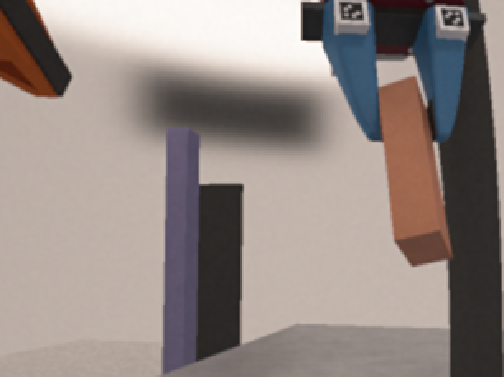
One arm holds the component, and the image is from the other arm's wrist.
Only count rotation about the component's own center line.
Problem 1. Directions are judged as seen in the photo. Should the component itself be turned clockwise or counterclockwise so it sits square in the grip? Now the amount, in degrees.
28 degrees clockwise
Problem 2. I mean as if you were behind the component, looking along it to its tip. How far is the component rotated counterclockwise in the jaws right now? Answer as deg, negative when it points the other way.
-28
